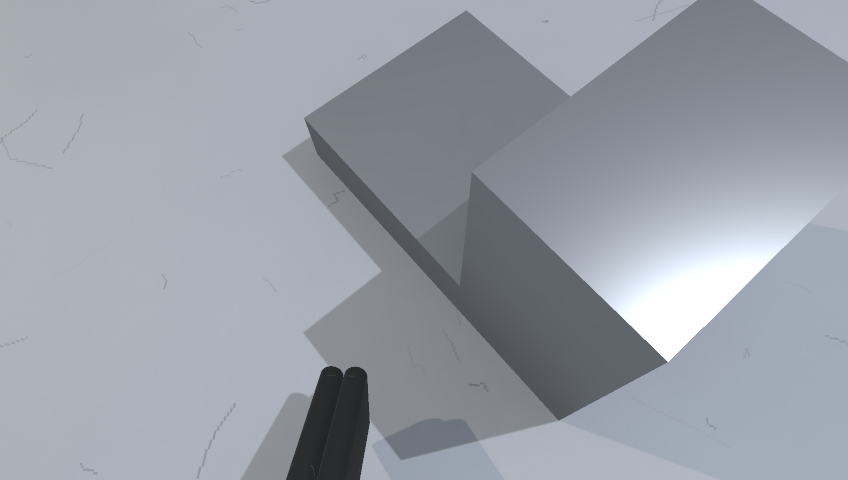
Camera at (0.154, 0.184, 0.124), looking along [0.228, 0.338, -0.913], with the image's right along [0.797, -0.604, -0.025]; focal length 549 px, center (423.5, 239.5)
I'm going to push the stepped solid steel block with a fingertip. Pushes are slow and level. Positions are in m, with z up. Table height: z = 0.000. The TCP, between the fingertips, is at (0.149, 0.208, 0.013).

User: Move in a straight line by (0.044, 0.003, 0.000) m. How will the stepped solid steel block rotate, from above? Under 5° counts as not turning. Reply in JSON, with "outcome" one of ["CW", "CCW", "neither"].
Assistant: {"outcome": "neither"}

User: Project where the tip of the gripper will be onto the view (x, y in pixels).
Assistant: (505, 263)

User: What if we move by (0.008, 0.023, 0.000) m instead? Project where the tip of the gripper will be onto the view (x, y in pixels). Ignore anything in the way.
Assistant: (316, 289)

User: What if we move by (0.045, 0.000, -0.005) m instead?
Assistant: (515, 277)
